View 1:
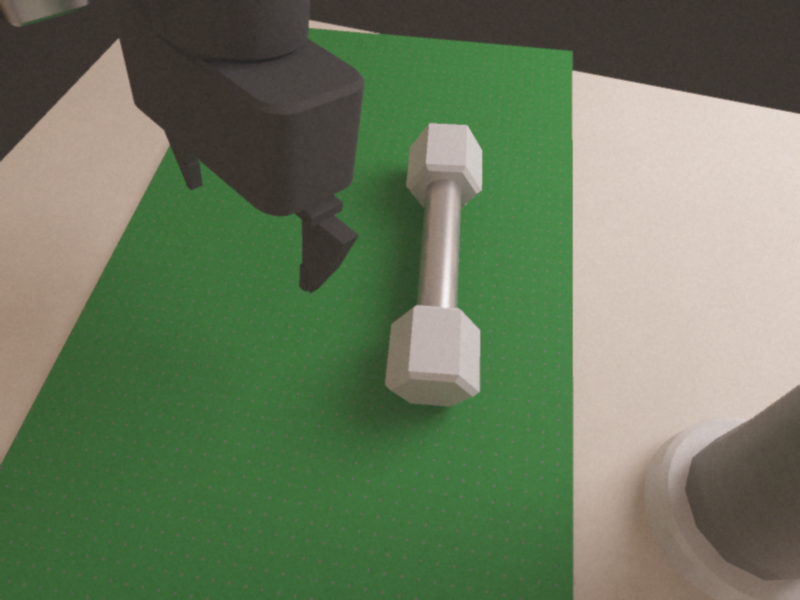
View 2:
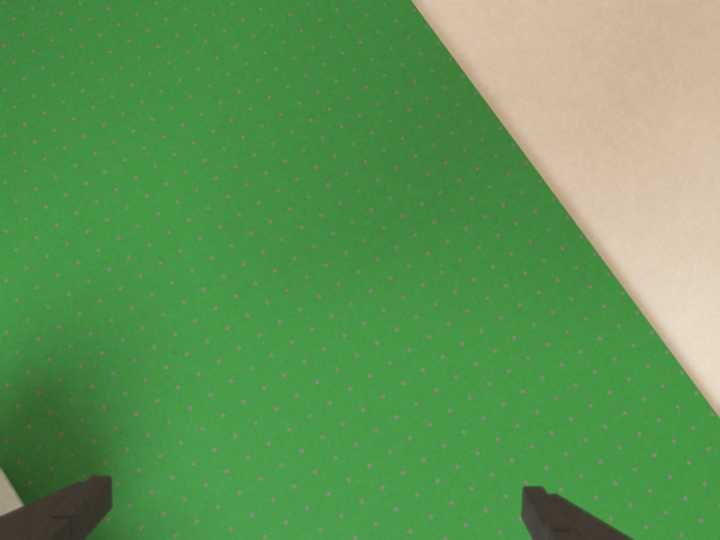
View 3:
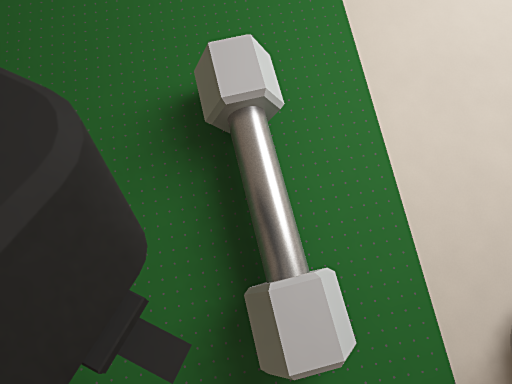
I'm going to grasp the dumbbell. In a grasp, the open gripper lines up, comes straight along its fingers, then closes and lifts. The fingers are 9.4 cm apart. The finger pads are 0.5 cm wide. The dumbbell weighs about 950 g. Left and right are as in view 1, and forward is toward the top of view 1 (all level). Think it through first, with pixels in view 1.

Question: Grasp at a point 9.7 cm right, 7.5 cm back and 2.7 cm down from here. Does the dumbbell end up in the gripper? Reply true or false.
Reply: Open fingertips: (363, 324) and (498, 442)
Their height above the table: 3.7 cm
Way in: clear.
The fingers overlap it by 0.9 cm from their tips.
They meet a corner or a slope.
That's too steep for friction to hold.
Answer: false
